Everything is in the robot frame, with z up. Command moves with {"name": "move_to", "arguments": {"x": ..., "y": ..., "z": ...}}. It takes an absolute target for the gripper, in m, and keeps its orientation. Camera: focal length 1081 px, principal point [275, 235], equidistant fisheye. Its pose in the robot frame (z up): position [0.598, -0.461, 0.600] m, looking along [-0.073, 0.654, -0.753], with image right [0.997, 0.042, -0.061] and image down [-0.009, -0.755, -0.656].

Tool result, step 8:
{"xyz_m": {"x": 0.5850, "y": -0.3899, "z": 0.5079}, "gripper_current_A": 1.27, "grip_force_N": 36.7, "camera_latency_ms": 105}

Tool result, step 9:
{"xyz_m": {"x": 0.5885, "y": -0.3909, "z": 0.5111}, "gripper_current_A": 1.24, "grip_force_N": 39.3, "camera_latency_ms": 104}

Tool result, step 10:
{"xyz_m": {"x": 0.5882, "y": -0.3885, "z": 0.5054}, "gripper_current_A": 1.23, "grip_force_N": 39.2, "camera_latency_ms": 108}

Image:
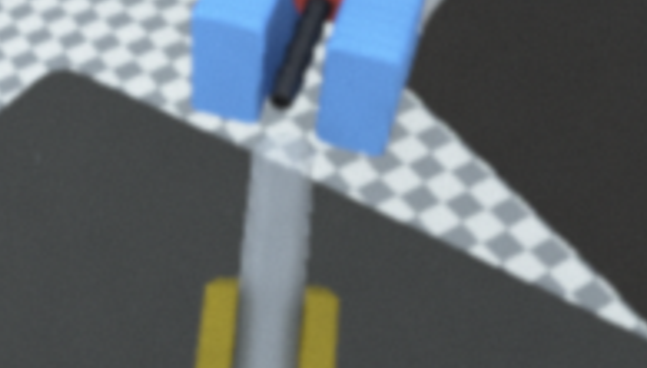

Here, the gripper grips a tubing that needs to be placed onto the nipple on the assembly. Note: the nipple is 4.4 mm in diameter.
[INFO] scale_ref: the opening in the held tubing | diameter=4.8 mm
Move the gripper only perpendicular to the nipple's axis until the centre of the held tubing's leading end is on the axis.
{"name": "move_to", "arguments": {"x": 0.5852, "y": -0.3877, "z": 0.5042}}
